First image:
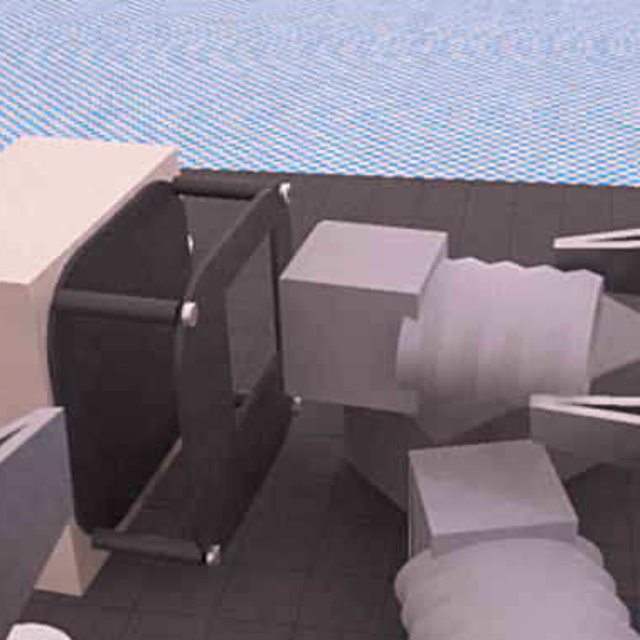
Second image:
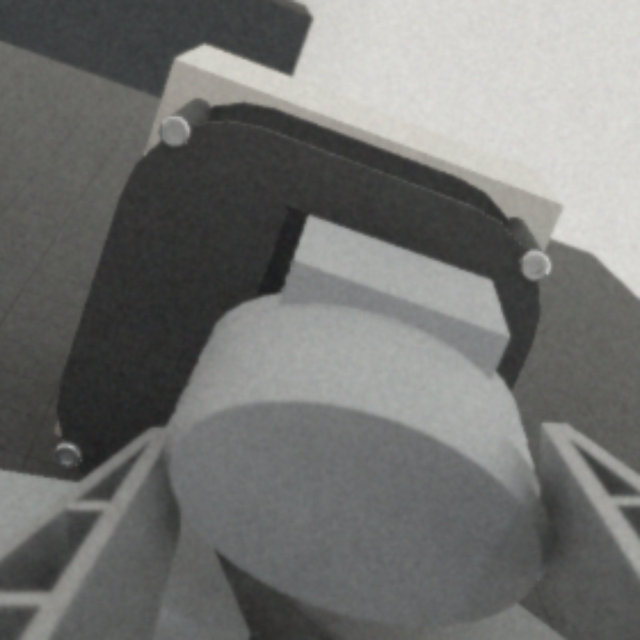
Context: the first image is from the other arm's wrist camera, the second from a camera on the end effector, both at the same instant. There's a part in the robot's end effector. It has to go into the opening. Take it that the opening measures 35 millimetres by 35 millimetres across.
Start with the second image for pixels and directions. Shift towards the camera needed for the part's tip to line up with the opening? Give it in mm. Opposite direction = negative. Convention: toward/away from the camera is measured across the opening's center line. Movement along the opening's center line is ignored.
-4.6
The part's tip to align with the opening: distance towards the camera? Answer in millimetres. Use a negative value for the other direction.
-4.6
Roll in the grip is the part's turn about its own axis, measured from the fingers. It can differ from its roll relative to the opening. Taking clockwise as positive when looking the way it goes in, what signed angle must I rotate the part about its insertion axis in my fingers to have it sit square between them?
-21°
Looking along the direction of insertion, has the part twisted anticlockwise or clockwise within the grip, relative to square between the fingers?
clockwise
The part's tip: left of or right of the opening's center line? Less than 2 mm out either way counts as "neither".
right
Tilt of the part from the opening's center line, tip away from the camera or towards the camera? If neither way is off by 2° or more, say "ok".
ok
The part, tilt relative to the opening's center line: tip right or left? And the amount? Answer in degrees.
1° right
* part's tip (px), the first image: (301, 306)
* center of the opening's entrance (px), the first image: (256, 324)
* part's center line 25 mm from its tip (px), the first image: (403, 318)
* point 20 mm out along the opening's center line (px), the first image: (336, 333)
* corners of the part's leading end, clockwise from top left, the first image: (317, 223), (321, 329), (284, 391), (278, 279)
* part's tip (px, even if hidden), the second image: (367, 332)
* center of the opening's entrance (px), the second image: (347, 338)
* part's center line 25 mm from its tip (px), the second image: (364, 382)
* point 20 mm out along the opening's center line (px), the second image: (345, 375)
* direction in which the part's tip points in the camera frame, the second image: [0.07, -0.30, 0.95]
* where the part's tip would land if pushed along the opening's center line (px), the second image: (367, 313)
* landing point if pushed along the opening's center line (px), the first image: (257, 301)
